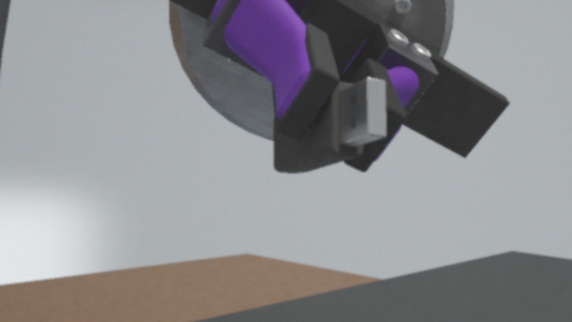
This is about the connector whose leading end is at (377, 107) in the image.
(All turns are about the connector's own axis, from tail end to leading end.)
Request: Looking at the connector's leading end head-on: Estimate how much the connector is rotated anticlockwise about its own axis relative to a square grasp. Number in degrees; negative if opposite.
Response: +20
